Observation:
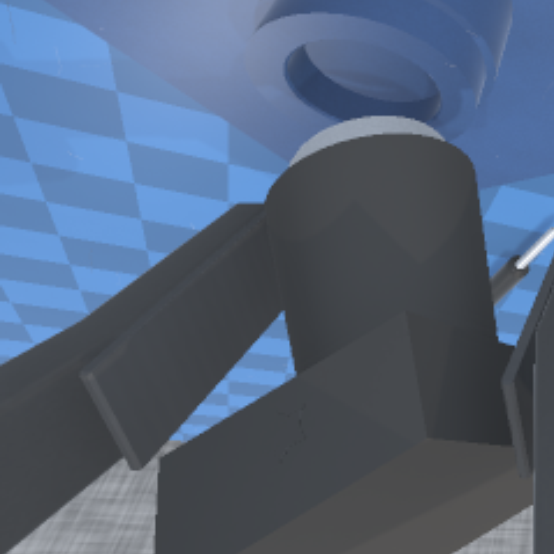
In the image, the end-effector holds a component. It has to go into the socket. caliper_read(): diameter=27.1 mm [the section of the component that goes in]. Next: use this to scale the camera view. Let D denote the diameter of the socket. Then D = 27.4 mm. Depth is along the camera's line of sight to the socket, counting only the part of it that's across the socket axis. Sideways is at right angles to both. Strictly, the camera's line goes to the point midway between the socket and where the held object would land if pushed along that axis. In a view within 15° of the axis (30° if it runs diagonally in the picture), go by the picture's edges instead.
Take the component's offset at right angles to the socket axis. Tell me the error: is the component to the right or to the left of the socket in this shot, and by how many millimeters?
To the right, 5.9 millimeters

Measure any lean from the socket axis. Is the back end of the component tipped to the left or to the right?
right

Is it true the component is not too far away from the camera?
No

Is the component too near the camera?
No
